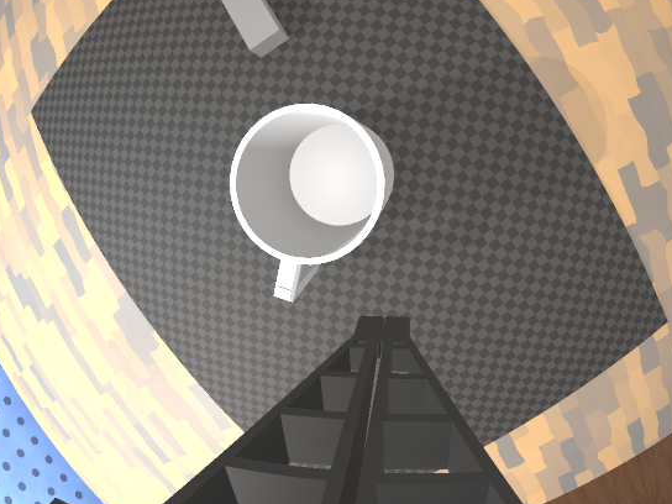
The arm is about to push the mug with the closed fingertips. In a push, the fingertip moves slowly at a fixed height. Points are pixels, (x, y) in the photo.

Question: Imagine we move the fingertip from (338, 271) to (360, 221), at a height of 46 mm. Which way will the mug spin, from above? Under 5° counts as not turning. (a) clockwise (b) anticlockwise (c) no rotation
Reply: b
